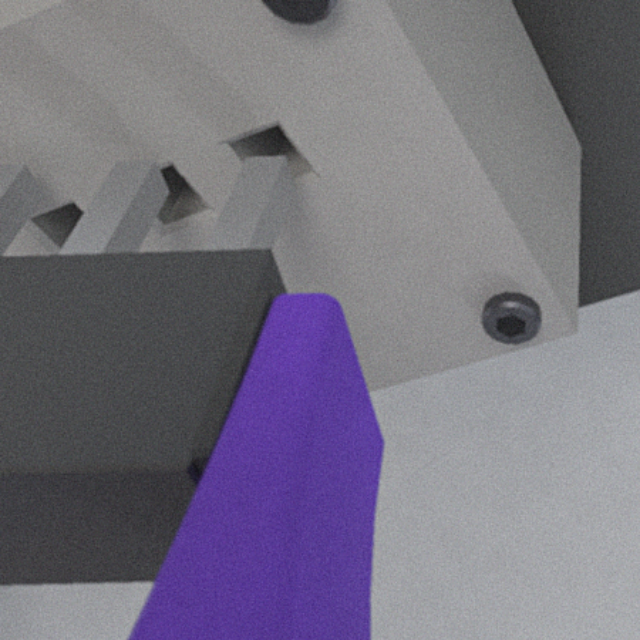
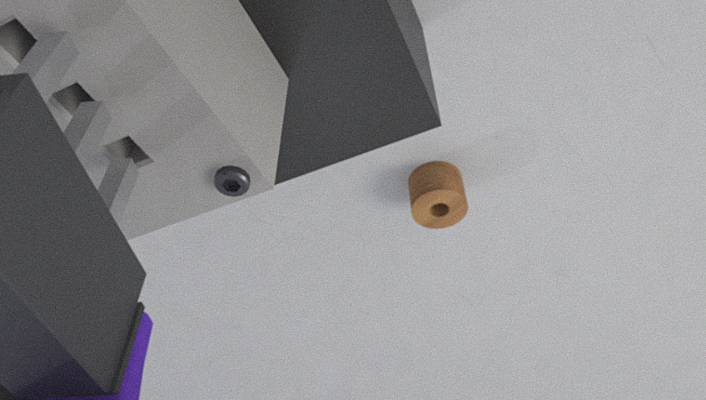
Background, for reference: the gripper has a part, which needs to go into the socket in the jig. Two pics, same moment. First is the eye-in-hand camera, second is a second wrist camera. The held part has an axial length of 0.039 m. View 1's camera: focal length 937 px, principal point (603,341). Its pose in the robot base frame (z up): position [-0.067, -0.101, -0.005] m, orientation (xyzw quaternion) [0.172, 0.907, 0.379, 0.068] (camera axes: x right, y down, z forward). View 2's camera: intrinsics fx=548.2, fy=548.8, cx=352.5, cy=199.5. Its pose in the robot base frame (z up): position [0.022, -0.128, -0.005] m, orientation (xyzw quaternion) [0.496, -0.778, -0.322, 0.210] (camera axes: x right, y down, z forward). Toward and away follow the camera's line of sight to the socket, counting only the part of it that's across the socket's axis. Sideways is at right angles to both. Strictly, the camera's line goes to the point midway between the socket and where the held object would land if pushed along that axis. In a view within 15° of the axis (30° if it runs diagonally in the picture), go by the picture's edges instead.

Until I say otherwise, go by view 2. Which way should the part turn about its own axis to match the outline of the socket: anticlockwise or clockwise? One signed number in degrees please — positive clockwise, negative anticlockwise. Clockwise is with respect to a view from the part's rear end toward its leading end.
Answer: -19
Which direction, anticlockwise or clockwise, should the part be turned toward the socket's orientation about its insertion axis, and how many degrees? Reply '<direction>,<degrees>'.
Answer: anticlockwise,19
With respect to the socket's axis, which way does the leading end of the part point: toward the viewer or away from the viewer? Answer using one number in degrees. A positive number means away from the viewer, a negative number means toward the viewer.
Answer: 0
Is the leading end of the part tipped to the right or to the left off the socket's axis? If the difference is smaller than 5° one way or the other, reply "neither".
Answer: neither
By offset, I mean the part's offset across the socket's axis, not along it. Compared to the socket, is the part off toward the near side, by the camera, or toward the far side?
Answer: Toward the near side, 2.9 mm.
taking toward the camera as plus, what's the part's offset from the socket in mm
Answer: +2.9 mm
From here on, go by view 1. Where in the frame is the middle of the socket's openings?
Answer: (165,200)
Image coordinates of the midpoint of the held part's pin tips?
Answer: (143,176)
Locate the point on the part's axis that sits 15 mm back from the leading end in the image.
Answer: (81,284)
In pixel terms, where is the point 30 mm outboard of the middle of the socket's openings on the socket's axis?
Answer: (37,440)
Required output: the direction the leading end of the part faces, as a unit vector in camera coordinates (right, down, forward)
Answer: [-0.01, -0.71, 0.70]
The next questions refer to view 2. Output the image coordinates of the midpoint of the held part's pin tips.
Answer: (96,110)
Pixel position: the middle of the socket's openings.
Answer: (75,104)
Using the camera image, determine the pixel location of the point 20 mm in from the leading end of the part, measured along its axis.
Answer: (49,199)
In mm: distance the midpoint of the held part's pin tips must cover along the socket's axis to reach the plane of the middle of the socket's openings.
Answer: 2.2 mm
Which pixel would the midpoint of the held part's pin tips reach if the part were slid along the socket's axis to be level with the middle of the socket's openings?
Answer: (101,102)
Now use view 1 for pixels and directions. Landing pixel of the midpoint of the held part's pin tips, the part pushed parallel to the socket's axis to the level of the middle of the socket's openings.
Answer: (151,163)
